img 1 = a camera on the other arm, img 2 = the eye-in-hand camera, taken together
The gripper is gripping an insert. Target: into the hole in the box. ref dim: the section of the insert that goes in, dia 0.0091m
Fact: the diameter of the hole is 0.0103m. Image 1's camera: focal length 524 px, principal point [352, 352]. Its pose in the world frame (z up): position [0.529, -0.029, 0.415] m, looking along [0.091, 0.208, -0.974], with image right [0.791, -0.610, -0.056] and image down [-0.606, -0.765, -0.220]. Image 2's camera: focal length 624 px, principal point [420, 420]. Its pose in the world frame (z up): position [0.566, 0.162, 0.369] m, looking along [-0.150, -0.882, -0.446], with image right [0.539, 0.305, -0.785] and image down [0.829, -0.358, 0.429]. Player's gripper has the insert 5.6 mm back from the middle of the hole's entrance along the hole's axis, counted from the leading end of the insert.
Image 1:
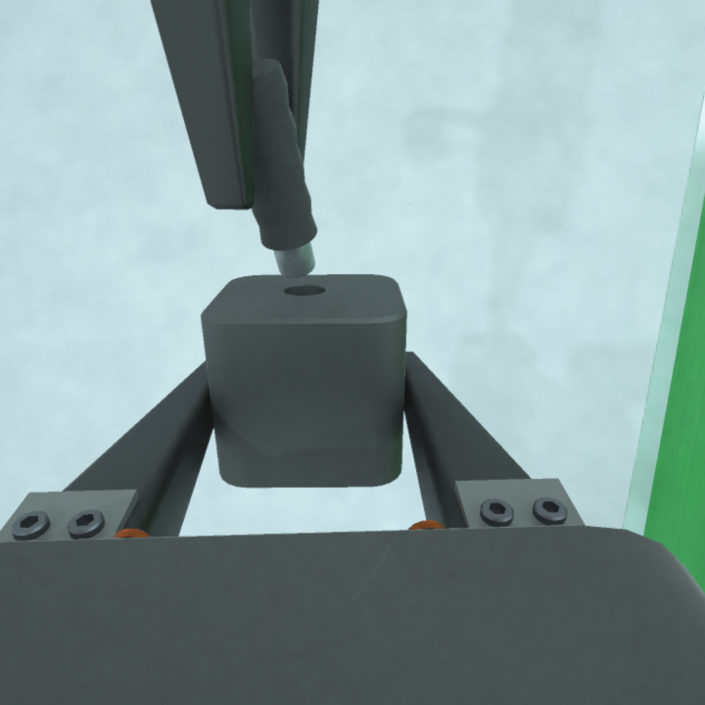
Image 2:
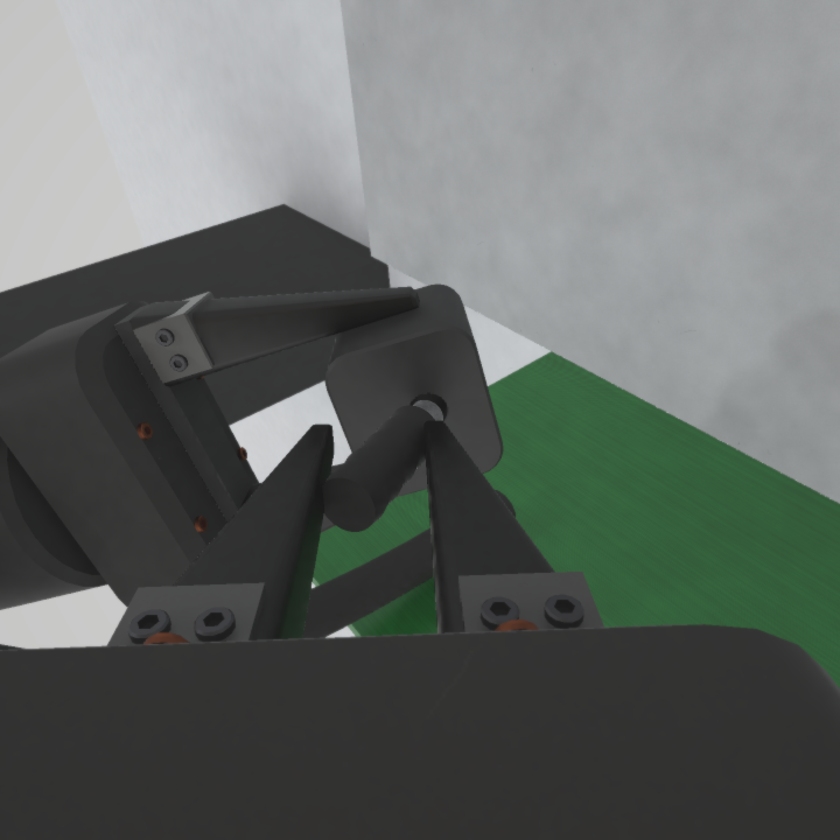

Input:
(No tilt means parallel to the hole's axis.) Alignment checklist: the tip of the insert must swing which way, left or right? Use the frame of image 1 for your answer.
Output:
left

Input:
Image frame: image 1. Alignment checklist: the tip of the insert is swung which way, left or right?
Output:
right

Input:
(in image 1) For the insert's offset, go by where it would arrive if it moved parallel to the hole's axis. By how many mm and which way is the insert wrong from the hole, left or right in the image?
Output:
1.6 mm left

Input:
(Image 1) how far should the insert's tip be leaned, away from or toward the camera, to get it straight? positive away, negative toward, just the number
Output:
-21°

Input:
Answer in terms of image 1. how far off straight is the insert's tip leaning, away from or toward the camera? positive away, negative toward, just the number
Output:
+21°
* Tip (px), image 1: [297, 267]
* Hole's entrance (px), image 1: [304, 289]
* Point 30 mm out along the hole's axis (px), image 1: [299, 161]
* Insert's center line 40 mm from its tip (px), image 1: [253, 95]
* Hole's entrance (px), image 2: [428, 411]
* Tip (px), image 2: [427, 415]
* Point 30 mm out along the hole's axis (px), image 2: [433, 470]
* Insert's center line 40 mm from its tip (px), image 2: [357, 493]
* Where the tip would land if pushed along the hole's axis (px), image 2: [426, 406]
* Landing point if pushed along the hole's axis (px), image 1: [298, 289]
